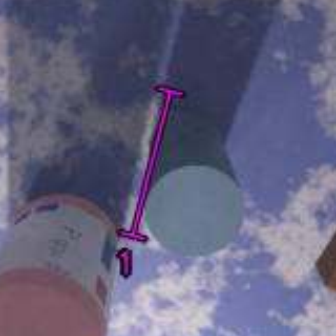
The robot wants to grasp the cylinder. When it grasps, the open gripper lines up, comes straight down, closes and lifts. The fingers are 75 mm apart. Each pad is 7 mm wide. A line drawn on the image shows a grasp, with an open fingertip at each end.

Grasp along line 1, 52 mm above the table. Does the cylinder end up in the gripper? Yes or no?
No
